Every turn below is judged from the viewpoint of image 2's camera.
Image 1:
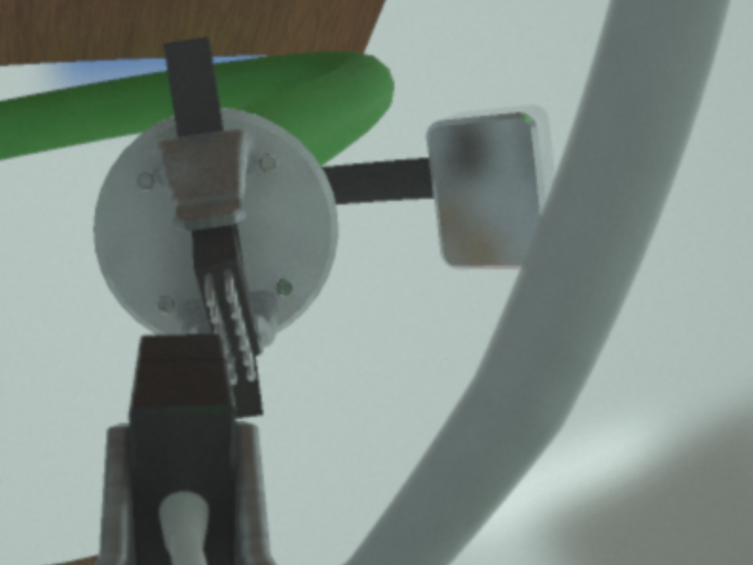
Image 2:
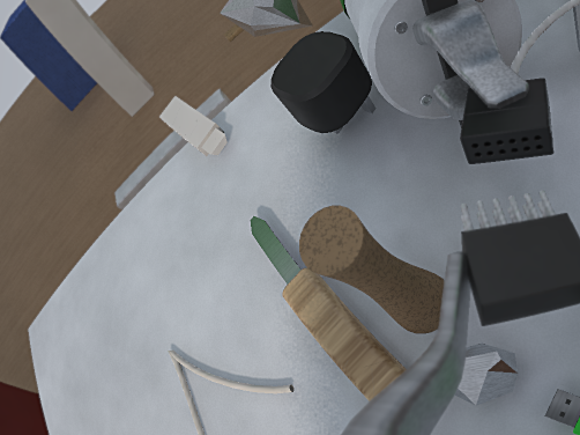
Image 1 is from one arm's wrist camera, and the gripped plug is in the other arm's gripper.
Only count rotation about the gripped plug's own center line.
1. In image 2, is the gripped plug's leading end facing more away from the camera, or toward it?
away
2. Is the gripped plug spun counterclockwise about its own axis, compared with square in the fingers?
no
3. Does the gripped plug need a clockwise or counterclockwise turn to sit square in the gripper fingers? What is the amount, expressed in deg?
counterclockwise, 5°
